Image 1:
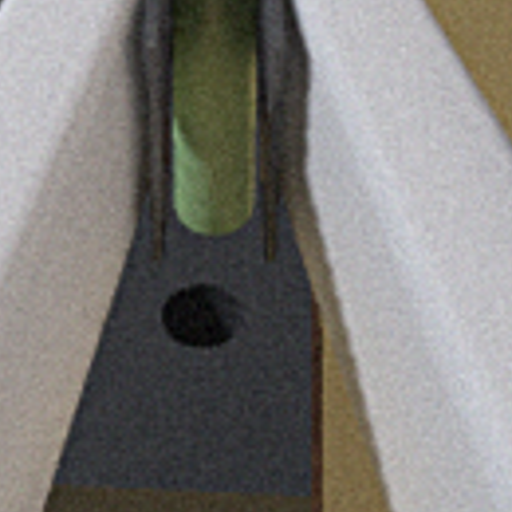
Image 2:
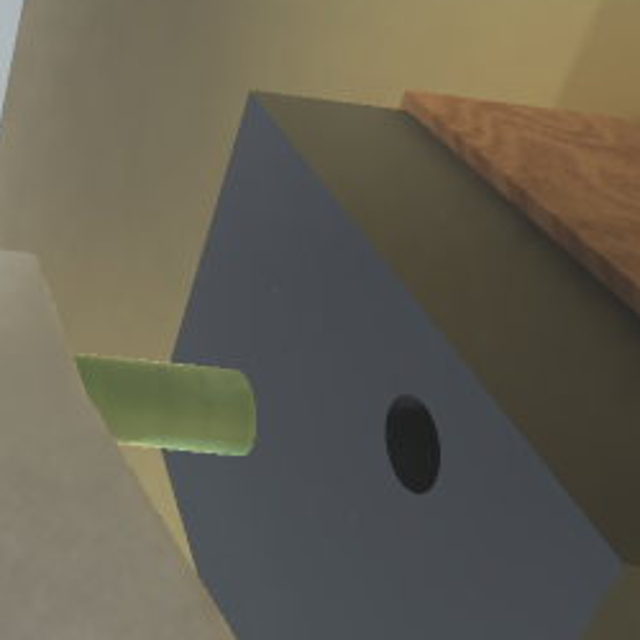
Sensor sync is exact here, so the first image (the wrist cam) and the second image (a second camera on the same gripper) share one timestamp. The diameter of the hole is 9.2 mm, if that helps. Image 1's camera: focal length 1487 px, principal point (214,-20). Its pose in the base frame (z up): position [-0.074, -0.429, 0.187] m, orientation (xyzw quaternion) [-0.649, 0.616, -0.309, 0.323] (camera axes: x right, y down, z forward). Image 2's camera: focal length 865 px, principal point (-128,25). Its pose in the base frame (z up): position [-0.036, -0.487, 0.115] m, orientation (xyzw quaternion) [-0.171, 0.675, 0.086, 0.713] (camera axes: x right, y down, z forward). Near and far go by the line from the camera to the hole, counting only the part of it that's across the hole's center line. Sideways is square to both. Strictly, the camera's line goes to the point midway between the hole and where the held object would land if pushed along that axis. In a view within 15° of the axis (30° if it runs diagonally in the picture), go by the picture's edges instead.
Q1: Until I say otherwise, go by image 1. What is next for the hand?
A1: Swing the grasped cylinder's back end 3 degrees away from the viewer, pivoting on its tip. Move the grasped cylinder 1 mm to the left and 1 mm away from the viewer. Then slide it straight in.

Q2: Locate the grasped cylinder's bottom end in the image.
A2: (214,204)

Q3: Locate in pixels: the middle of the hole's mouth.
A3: (202,315)

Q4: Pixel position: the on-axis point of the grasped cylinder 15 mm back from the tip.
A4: (214,100)

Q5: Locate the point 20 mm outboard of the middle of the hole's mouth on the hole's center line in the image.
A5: (201,185)

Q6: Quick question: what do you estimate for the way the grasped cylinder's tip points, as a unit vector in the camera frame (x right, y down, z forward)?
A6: [0.00, 0.77, 0.64]

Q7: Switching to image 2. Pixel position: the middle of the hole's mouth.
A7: (411,442)

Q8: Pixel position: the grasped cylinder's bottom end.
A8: (237,412)

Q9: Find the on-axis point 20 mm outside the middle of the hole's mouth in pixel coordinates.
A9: (212,414)

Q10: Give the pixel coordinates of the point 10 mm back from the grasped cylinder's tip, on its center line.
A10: (138,402)

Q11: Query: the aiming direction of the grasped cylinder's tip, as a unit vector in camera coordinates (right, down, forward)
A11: [0.99, 0.11, 0.02]

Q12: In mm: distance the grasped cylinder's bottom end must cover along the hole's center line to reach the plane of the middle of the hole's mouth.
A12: 18 mm

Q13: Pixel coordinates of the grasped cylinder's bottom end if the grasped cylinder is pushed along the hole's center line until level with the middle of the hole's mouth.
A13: (419,437)

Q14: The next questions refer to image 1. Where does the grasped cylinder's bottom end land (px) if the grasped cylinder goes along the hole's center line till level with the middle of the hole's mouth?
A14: (214,320)

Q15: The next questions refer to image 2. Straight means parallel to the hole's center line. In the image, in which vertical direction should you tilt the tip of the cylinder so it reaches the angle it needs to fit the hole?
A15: Down

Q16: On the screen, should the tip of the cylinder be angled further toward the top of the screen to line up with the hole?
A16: No
